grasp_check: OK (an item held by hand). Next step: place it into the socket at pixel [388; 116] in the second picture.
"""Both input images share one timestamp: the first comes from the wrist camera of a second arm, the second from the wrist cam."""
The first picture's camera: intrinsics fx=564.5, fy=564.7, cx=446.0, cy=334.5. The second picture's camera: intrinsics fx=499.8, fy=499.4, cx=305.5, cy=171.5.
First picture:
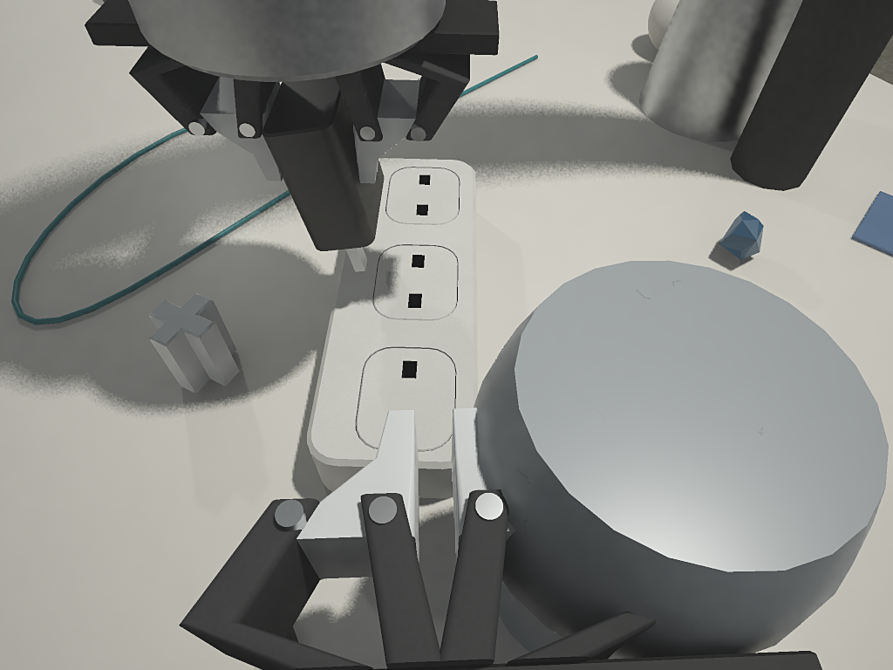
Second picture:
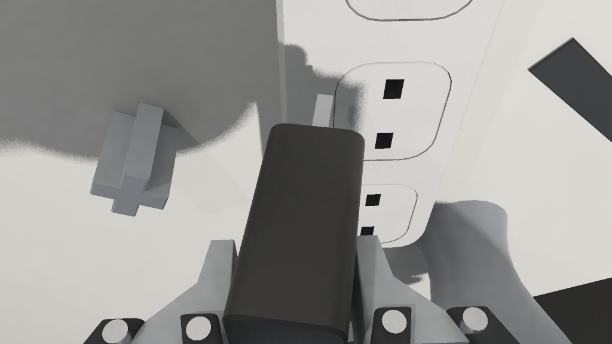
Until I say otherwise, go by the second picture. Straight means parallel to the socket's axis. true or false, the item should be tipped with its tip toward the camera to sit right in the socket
true
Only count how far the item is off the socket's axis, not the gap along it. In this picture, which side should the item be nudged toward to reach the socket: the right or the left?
It should be nudged toward the right.
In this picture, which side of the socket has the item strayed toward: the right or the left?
It has strayed toward the left.
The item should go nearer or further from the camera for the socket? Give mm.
Further, 10.1 mm.
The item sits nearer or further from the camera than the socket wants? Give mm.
Nearer, 10.1 mm.
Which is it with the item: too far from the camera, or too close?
Too close to the camera, 10.1 mm.
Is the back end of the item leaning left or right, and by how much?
Left, 10°
